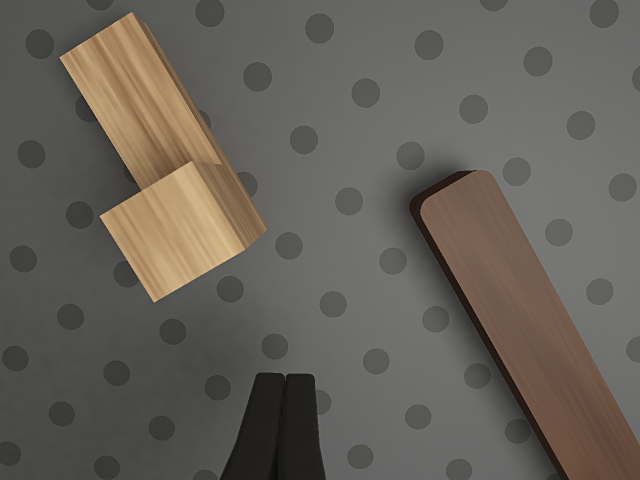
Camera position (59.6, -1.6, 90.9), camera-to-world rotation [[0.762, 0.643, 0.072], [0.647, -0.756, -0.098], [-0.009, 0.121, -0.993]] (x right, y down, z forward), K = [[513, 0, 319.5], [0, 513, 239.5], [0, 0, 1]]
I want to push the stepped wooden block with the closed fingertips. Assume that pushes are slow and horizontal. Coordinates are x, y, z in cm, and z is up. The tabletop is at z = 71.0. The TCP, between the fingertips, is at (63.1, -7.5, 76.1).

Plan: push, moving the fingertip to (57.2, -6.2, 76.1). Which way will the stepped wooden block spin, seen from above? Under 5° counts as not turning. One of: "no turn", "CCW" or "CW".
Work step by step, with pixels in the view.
The push goes from (285, 399) to (158, 241).
In the view, it goes mostly up.
The center of mass is at (179, 179). Projected to the push's height, it's at (150, 179).
The push's line passes left of the center of mass.
Pushing up, left of the center of mass, turns it clockwise.
Answer: CW

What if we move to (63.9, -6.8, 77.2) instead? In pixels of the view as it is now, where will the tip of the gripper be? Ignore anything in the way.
(321, 417)

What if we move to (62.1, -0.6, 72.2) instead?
(394, 200)
